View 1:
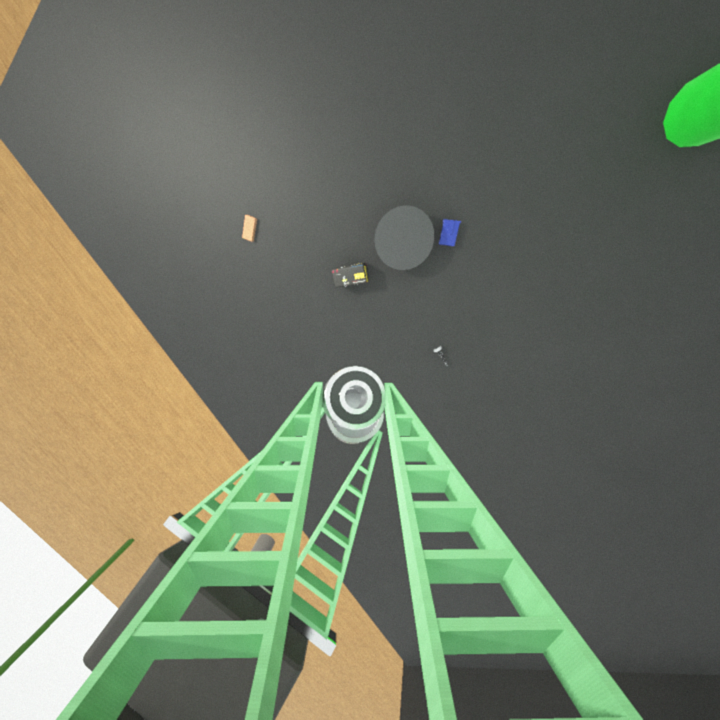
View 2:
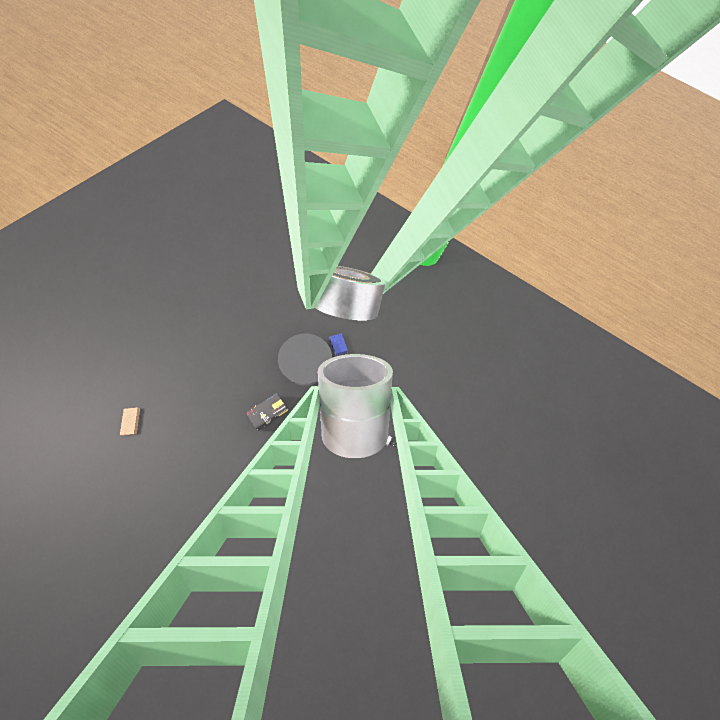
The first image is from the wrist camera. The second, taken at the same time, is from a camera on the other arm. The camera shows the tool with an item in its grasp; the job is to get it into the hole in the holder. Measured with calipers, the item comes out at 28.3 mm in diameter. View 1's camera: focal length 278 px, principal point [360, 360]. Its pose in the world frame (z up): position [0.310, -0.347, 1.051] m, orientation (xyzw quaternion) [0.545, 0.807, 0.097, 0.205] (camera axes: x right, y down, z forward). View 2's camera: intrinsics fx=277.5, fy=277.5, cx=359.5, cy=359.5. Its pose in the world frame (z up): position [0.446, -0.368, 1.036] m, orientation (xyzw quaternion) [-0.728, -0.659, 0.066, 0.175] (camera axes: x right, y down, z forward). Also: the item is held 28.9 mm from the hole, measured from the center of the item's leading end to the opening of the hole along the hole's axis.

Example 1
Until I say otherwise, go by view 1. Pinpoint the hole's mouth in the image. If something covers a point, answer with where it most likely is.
[355, 412]

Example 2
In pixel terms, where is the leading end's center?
[350, 398]

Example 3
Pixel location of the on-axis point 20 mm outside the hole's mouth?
[356, 407]

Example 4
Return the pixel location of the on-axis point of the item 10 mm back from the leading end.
[354, 397]

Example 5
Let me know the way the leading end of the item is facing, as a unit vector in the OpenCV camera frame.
[-0.23, 0.19, 0.96]

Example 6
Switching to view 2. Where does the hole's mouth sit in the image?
[355, 369]

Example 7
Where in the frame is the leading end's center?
[344, 307]

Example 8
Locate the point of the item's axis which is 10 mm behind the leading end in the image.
[349, 283]

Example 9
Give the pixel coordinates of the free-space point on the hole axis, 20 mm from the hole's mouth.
[355, 328]

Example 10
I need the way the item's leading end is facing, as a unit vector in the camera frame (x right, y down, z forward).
[-0.21, 0.87, 0.44]

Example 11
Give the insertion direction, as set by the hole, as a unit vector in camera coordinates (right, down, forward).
[-0.01, 0.90, 0.44]

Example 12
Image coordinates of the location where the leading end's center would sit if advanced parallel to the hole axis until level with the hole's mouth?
[345, 369]

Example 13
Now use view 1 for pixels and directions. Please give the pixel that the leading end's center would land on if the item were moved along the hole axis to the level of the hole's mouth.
[349, 407]

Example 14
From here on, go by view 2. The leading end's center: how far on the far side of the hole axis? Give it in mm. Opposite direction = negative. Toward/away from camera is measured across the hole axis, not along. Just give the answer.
0.7

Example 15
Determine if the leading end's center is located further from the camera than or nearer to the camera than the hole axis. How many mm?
Further, 0.7 mm

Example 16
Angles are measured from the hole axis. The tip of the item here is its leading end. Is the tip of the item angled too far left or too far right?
Too far left

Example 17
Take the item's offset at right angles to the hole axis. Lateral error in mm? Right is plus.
-4.6 mm

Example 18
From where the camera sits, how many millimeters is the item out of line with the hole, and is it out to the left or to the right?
4.6 mm, to the left

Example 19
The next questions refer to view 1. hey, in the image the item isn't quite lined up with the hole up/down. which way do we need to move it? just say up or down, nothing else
down
